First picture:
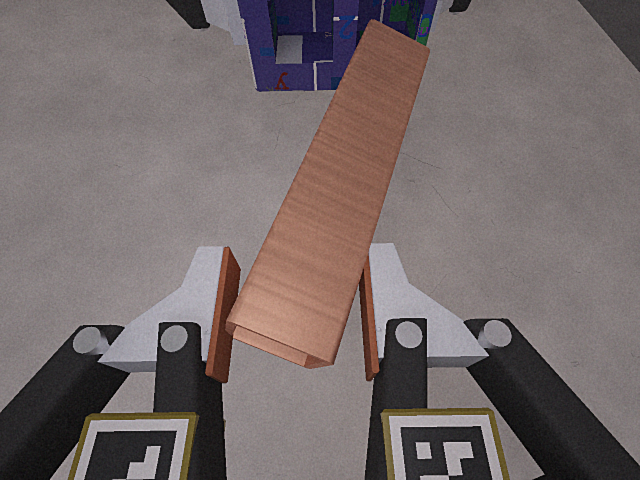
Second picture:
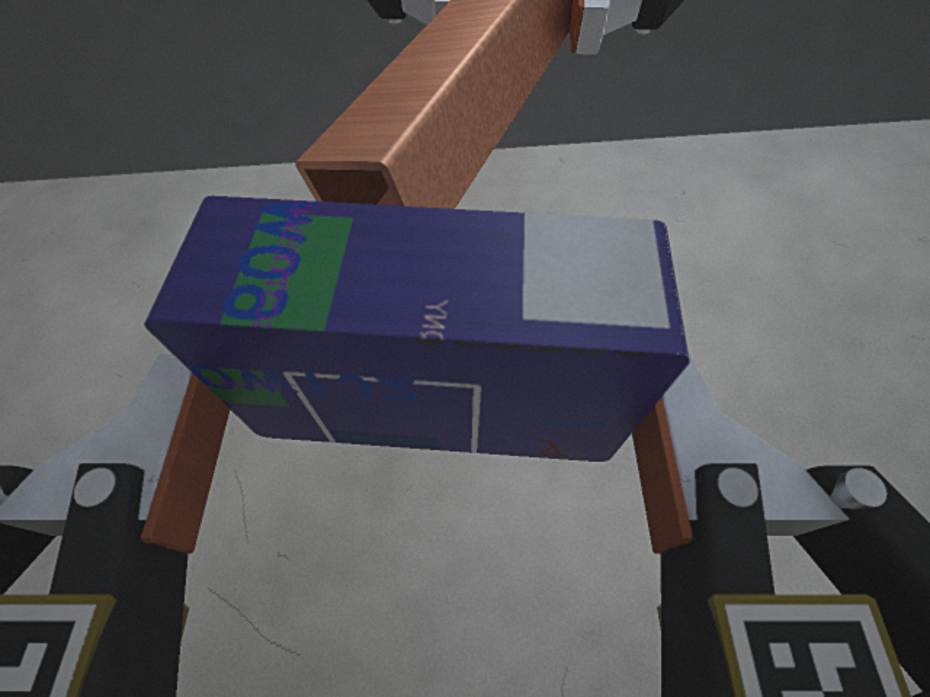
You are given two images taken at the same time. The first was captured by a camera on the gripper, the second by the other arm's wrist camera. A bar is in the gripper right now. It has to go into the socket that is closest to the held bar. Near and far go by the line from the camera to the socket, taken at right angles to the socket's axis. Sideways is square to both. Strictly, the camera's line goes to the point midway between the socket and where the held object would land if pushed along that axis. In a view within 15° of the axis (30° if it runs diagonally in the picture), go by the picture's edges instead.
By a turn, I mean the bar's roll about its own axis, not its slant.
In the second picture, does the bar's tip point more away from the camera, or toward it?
Toward

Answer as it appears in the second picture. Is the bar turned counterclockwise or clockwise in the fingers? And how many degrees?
17° counterclockwise
